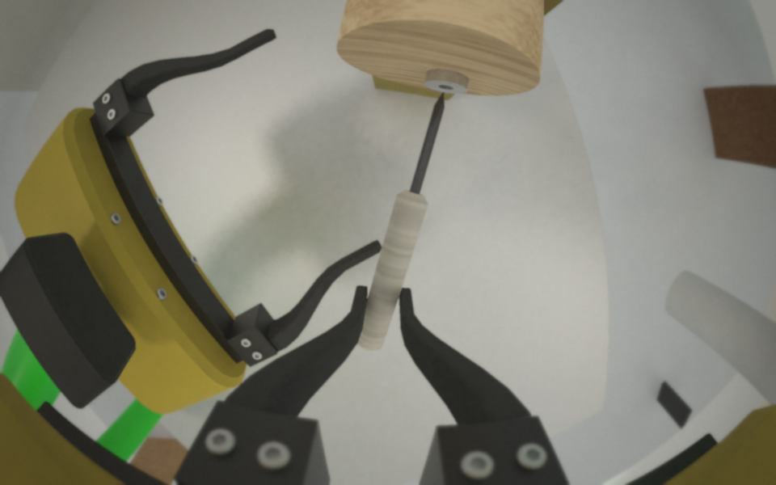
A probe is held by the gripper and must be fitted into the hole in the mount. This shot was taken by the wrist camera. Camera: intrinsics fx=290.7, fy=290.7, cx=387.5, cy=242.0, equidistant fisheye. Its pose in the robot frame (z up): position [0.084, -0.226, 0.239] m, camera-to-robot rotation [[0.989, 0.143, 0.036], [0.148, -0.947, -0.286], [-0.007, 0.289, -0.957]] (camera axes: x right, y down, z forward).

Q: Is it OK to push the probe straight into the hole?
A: Not yet. Tilt the probe's rear end 7° right, pivoting on its tip. Move the probe 3.7 mm to the far side. Then push it straight in.

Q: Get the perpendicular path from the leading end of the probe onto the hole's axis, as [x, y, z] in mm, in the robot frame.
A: [1.1, 0.0, -3.5]

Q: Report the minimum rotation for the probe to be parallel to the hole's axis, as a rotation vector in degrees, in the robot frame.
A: [1, 0, 7]

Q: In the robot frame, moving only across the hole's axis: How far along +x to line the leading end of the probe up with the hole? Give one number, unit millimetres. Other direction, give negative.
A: +1.1

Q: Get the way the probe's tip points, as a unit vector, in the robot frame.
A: [0.12, 0.99, -0.01]

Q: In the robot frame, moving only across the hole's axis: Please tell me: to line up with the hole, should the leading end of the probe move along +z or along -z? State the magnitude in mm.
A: -z, 3.5 mm
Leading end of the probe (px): (443, 92)
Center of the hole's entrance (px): (445, 87)
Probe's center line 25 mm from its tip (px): (421, 169)
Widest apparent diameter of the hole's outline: 15 px
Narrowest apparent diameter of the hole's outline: 4 px
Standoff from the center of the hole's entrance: 2.7 mm
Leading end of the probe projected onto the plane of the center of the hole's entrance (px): (444, 84)
